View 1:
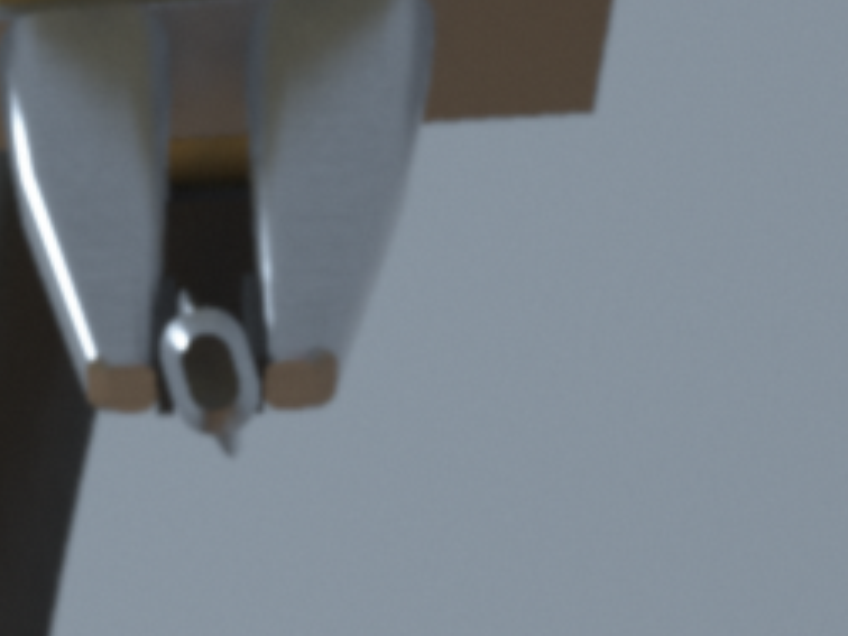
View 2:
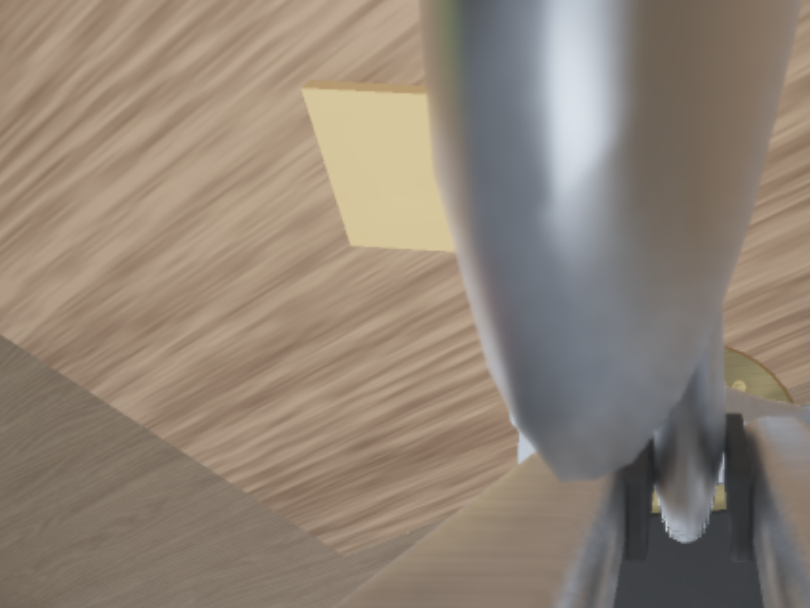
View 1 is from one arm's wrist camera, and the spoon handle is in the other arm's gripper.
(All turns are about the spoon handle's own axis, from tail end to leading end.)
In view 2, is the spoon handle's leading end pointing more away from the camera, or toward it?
Away

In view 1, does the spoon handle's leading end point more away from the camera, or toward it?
Toward

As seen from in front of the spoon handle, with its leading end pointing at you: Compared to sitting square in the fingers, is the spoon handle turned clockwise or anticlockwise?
Anticlockwise
